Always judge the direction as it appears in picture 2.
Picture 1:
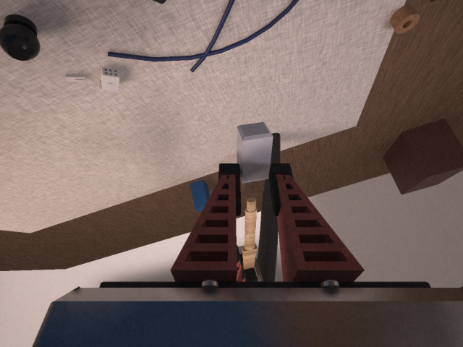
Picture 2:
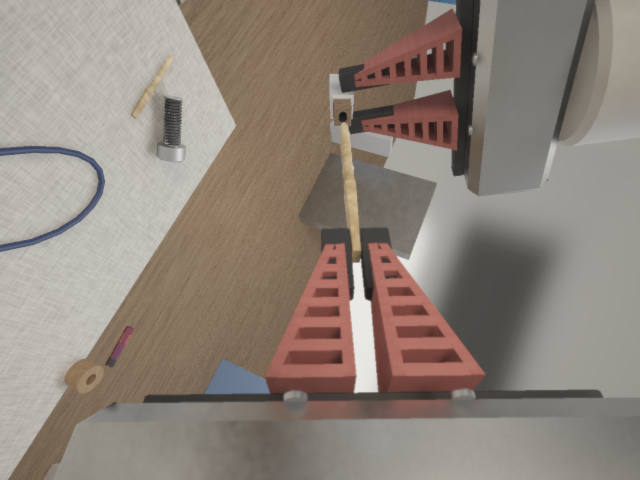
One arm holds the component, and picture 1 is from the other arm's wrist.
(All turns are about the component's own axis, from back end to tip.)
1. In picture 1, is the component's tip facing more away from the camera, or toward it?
Toward

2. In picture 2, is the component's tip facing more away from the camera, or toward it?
Away

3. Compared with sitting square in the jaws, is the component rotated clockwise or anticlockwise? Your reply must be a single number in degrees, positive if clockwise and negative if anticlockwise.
0.0
